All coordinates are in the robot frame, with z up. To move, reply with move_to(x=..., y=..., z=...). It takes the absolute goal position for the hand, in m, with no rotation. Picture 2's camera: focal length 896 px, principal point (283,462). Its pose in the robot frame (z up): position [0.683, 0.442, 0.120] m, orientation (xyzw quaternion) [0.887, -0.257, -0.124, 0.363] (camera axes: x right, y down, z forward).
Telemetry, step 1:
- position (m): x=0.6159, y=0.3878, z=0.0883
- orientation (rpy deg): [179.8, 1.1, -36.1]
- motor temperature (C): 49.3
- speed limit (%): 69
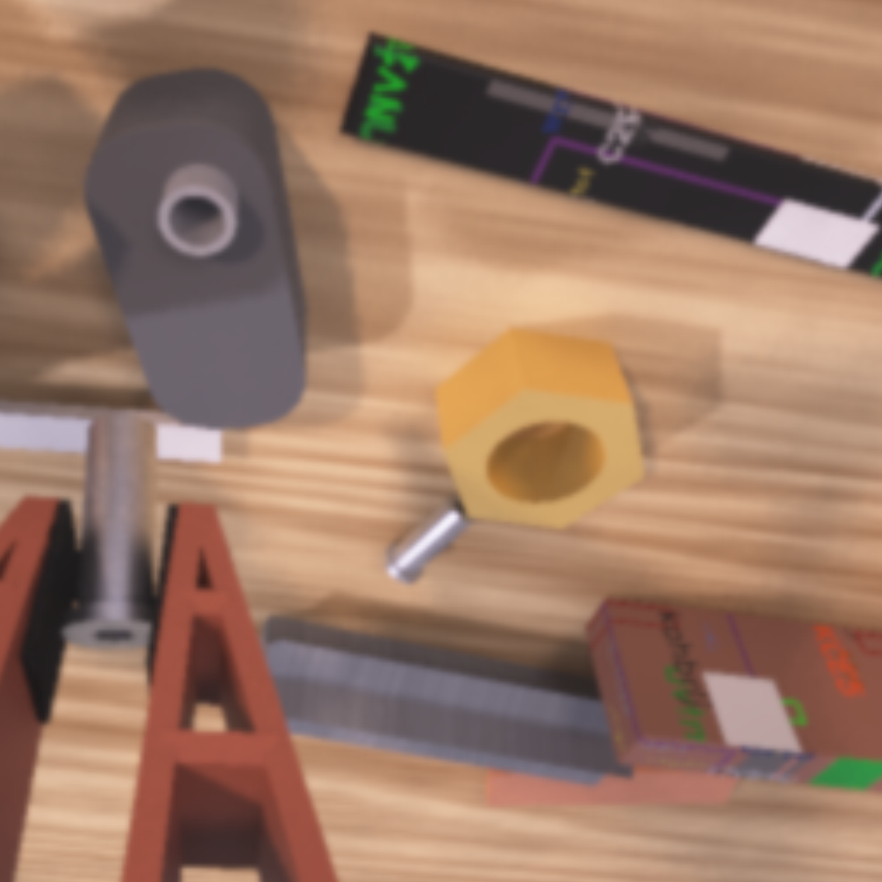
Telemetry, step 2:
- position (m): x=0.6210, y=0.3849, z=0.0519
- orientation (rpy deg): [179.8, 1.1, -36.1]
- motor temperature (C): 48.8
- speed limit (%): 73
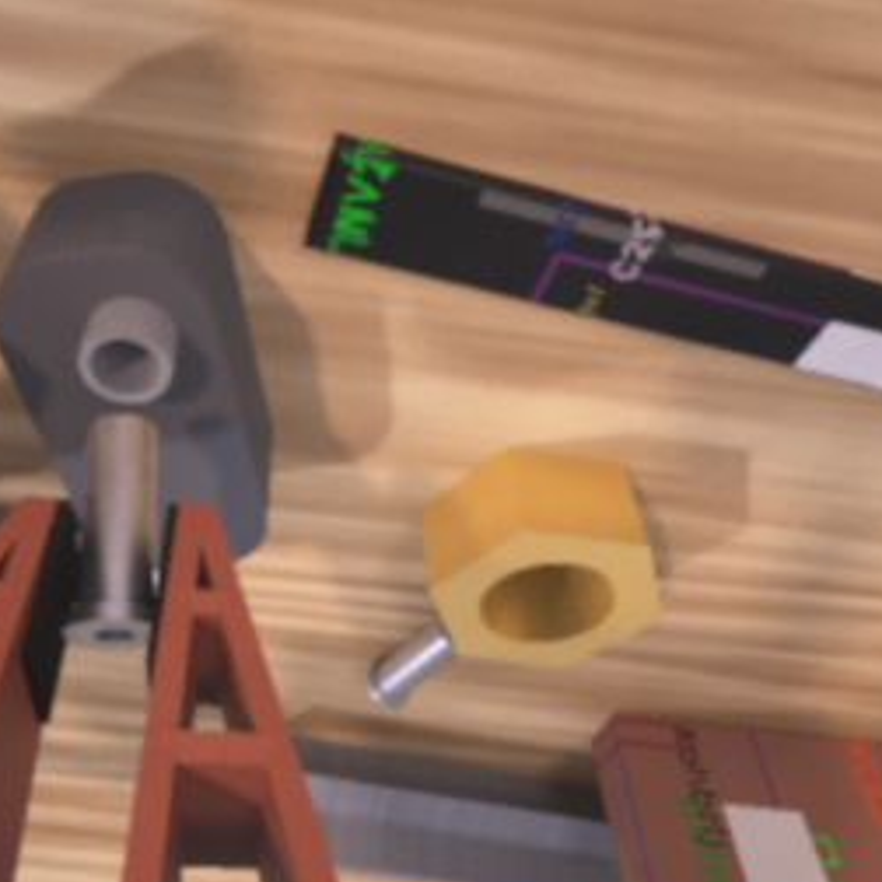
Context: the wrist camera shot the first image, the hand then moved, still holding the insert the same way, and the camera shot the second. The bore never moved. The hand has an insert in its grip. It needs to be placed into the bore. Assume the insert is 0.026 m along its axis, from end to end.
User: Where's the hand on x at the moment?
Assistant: 0.6210
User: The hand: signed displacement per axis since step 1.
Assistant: x=0.0051, y=-0.0029, z=-0.0364
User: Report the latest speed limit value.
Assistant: 73%
